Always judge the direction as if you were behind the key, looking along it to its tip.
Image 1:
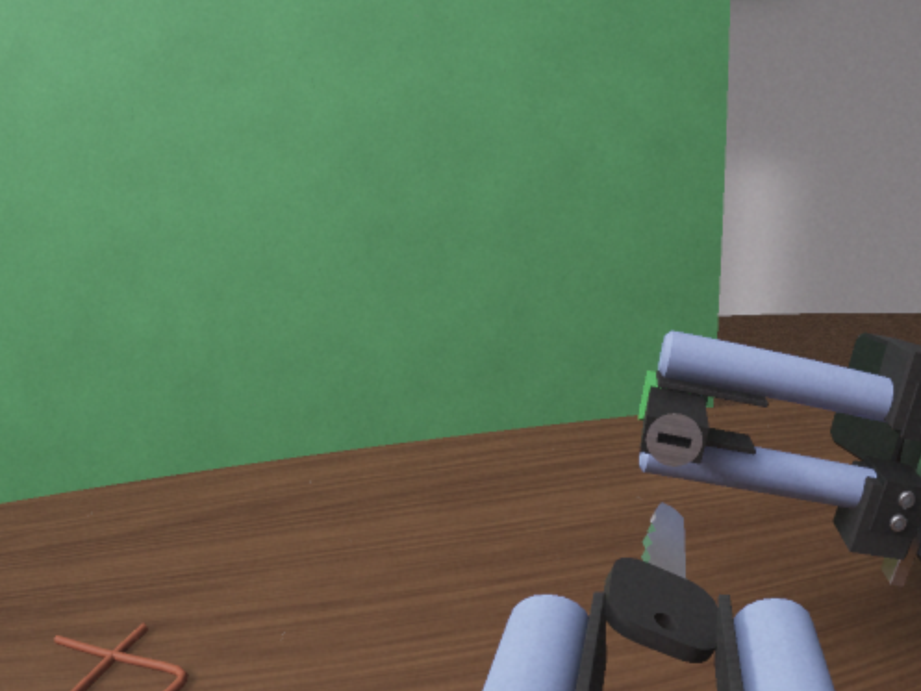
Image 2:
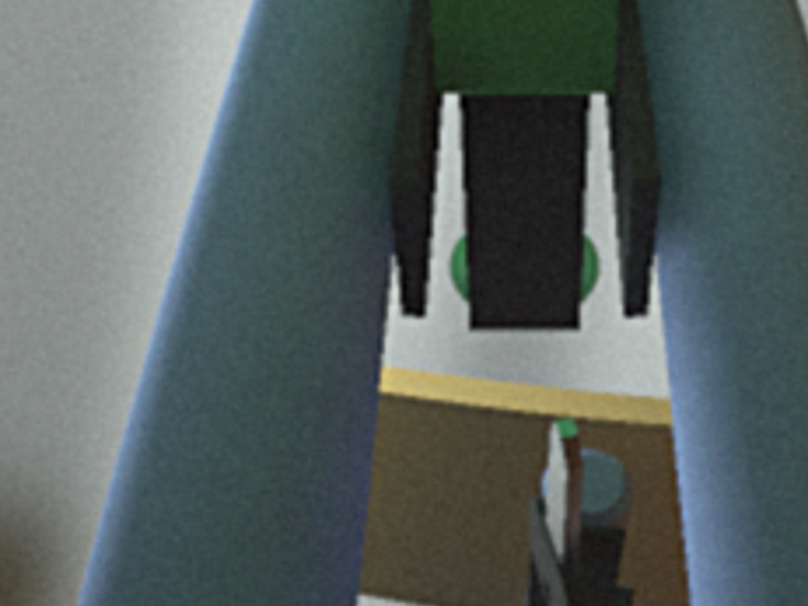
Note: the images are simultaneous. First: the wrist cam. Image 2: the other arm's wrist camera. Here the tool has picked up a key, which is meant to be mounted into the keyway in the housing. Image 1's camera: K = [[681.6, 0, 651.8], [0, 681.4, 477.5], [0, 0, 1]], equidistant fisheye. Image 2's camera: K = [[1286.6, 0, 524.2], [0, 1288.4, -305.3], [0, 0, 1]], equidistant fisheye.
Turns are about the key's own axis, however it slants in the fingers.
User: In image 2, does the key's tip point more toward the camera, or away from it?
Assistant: toward
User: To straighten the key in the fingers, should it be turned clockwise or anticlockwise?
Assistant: anticlockwise
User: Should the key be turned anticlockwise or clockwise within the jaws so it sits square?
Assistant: anticlockwise
